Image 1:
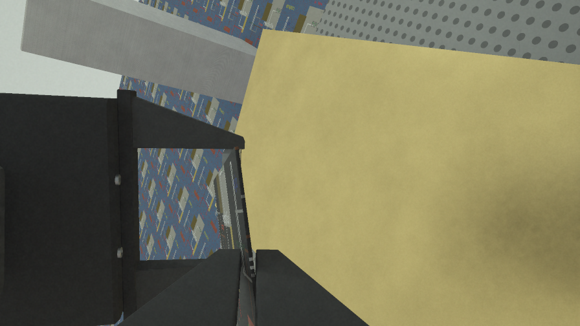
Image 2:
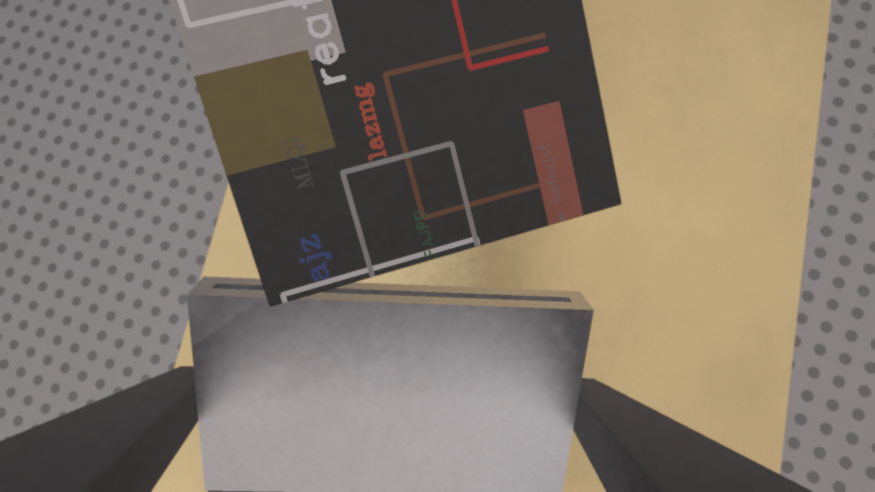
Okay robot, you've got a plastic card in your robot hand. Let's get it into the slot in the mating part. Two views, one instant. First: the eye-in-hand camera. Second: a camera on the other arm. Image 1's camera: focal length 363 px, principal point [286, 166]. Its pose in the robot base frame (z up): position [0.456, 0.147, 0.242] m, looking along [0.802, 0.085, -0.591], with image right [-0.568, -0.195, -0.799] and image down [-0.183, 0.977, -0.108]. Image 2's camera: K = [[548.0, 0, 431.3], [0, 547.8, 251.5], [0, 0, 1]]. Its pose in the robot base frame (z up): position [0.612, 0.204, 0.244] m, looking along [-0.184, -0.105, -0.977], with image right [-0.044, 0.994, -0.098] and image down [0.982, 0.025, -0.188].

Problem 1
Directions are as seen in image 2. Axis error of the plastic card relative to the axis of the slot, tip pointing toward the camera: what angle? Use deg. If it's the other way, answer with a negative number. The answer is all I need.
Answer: 8

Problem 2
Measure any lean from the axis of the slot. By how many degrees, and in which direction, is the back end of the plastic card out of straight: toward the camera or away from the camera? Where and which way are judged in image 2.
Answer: 8°, away from the camera

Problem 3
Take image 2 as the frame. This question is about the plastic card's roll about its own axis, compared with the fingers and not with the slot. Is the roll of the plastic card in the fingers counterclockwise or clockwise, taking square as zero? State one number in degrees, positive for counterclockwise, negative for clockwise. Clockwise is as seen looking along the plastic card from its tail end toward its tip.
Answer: 10

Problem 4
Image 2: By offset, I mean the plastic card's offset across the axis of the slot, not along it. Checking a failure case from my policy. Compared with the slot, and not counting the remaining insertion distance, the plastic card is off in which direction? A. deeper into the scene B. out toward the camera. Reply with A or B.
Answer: B

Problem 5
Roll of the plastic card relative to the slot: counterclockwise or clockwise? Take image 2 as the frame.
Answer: Counterclockwise

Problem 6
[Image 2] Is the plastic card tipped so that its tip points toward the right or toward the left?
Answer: Its tip points toward the right.

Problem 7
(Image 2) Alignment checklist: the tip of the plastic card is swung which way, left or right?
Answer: right

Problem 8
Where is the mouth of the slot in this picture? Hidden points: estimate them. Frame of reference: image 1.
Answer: [228, 217]

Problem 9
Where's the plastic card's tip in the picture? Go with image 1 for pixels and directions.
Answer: [221, 239]

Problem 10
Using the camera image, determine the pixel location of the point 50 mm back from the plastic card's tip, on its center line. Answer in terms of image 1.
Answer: [233, 249]

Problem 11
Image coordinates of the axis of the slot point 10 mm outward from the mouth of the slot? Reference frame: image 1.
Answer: [227, 224]

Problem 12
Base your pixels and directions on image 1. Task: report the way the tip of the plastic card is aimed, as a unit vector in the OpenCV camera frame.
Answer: [-0.25, 0.13, 0.96]

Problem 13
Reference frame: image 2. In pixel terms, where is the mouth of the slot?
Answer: [395, 292]

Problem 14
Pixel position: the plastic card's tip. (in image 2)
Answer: [452, 253]

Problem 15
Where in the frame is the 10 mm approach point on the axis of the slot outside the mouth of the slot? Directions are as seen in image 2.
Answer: [398, 230]

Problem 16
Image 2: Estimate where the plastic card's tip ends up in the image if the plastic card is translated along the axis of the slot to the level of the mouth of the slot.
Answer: [448, 301]

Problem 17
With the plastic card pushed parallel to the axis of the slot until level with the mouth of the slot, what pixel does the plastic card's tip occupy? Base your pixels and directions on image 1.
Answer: [222, 233]
